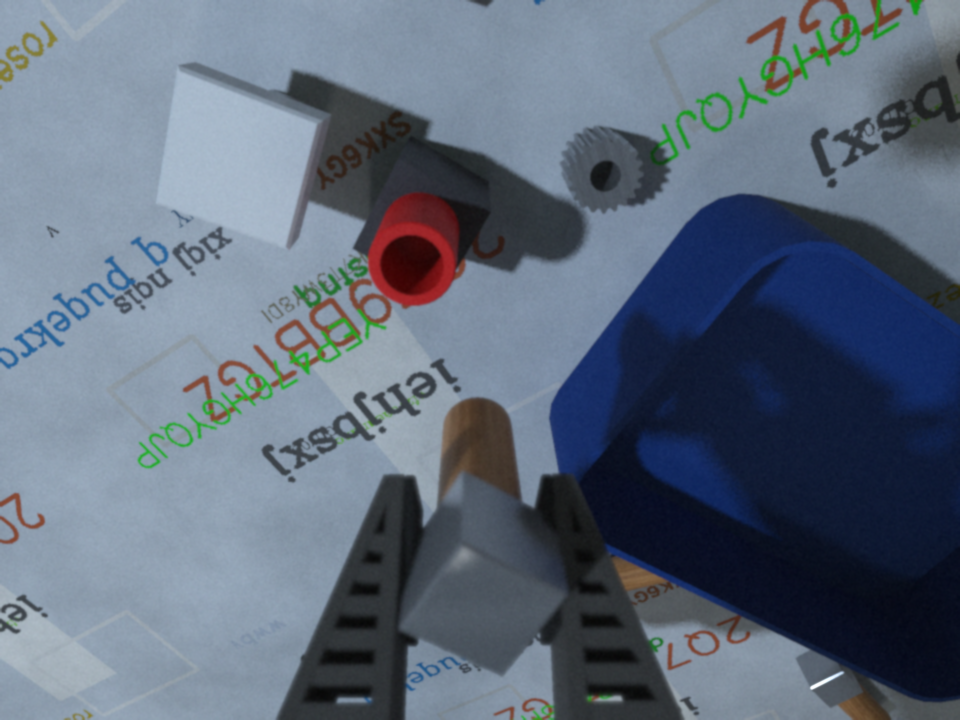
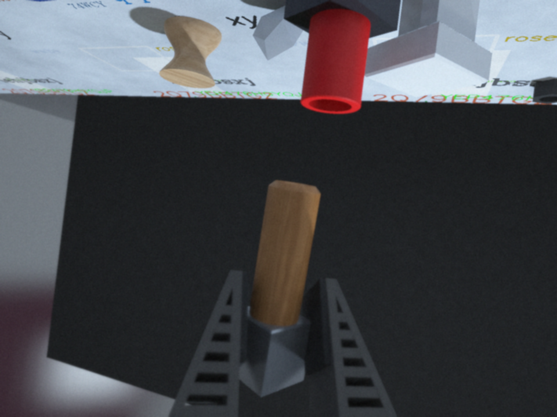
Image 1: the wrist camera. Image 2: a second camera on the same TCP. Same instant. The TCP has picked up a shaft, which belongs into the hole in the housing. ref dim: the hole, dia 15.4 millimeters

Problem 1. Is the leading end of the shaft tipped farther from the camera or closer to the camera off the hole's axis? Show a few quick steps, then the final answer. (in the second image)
If it were straight, the shaft would be seen about 86° from end-on
It's seen about 93° from end-on
Its back end leans 93 - 86 = 7° farther from the camera, so its leading end points closer to the camera
So: closer
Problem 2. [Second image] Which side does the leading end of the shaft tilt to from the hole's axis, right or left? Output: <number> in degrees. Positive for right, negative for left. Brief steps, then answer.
Leading end at [295, 183]
50 mm back along its center line: [268, 348]
If it were straight, that would be at [274, 357]
The difference has a component of 7.9 px left
At about 3.42 px/mm, that's 7.9 / 3.42 = 2.3 mm
Its back end leans asin(2.3 / 50) = 3° that way, so its leading end points right
So: 3
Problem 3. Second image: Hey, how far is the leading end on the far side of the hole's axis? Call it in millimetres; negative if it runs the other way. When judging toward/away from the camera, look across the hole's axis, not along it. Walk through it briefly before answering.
The second image: leading end at [295, 183], hole at [330, 105]
The first image: leading end at [477, 425], hole at [411, 265]
Let g be the gap along the axis, d the offset away from the second image's camera, and s the offset to the right in the second image
s ≈ -7.8 mm
In the second image it looks 22.2 mm out along the axis: 0.96 g + 0.27 d + 0.01 s = 22.2
In the first image it looks 29.7 mm out along the axis: 0.34 g - 0.79 d + 0.5 s = 29.7
Solving: g = 31.4 mm, d = -29.0 mm
So: -29.0
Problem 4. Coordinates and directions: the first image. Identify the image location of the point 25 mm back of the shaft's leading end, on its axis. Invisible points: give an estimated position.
[479, 485]
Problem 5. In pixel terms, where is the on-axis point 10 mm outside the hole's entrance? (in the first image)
[408, 280]
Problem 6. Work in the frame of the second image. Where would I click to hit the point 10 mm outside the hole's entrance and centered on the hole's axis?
[326, 133]
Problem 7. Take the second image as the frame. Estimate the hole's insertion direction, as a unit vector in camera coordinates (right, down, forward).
[0.12, -0.99, 0.00]
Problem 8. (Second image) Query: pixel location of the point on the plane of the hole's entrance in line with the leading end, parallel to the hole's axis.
[308, 75]
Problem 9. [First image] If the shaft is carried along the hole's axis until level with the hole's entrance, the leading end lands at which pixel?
[477, 359]
